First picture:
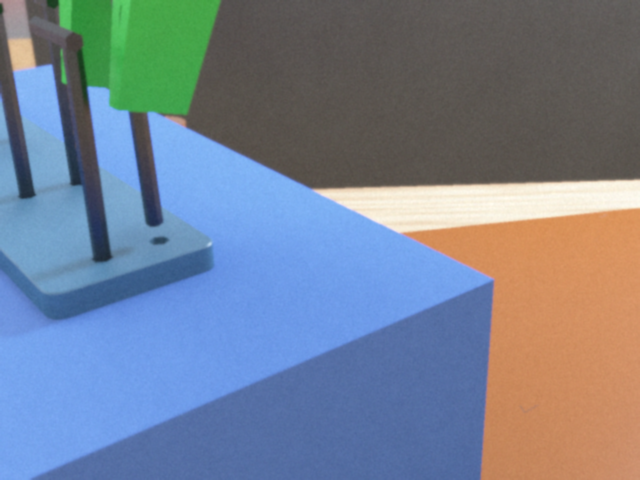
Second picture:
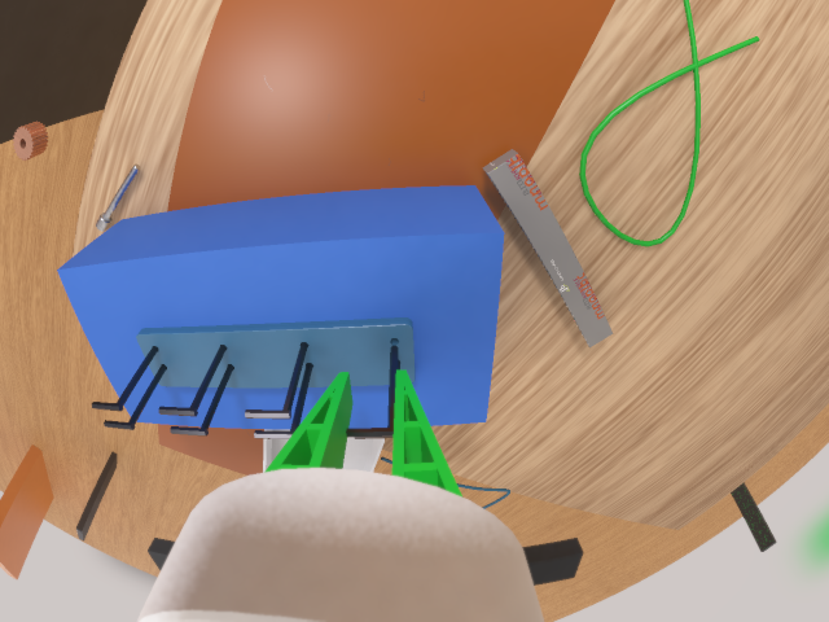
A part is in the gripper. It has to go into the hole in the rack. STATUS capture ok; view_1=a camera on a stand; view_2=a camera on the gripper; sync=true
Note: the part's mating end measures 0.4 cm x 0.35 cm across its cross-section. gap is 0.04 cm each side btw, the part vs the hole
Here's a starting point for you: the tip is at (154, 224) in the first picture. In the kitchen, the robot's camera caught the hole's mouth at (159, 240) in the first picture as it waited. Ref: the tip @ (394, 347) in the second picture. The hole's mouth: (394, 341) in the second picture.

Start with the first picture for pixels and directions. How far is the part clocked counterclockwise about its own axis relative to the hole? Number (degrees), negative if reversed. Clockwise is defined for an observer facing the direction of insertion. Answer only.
0
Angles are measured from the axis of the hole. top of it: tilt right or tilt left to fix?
right
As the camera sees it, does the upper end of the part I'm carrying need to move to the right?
Yes
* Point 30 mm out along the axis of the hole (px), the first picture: (144, 111)
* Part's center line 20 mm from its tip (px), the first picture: (141, 138)
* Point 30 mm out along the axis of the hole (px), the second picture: (394, 383)
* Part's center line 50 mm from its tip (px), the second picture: (392, 428)
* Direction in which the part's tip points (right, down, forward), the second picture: [-0.03, -0.55, 0.83]
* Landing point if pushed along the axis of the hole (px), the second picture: (394, 342)
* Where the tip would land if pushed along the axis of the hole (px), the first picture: (156, 241)
